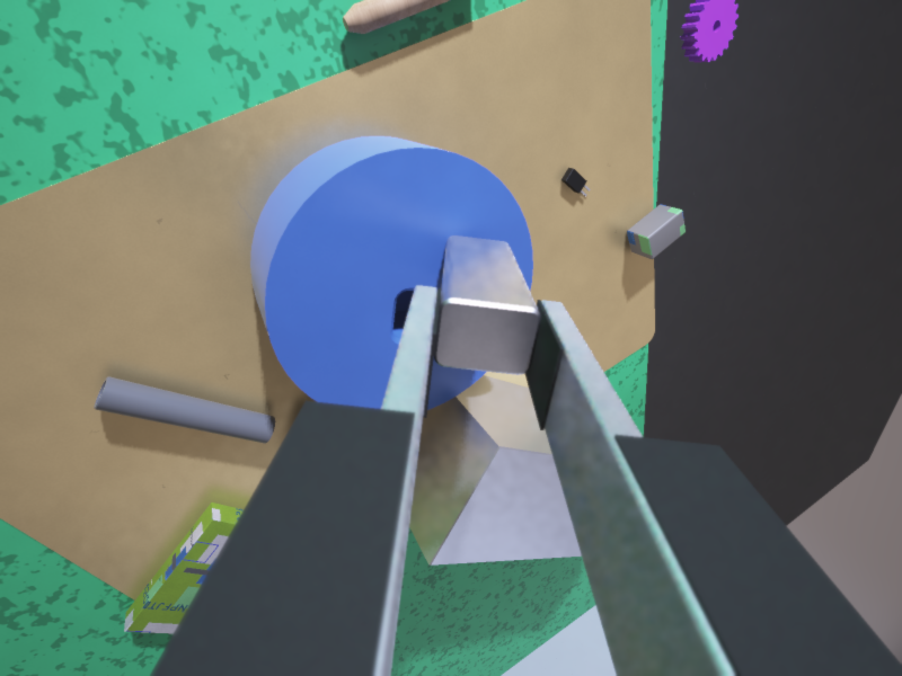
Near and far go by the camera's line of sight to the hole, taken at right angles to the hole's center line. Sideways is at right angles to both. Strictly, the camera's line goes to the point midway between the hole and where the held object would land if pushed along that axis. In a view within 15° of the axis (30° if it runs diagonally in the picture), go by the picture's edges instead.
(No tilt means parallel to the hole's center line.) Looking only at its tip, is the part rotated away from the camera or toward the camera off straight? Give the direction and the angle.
Away from the camera, 25°
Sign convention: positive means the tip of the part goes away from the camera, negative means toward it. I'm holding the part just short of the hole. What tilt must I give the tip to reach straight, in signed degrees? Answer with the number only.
-25
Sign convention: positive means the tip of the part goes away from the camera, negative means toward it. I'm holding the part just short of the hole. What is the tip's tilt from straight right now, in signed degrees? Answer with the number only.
25
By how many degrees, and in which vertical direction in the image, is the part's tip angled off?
15° up
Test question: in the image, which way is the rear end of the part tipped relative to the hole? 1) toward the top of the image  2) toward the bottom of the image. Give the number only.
2
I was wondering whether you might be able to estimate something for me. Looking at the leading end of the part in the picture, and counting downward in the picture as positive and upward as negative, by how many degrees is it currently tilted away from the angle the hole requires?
-15°
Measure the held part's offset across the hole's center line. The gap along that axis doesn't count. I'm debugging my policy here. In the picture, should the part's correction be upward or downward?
Downward
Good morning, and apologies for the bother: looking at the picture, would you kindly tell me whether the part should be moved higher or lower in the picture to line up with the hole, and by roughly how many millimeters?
Lower, by 32 mm
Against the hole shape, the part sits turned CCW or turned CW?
CCW
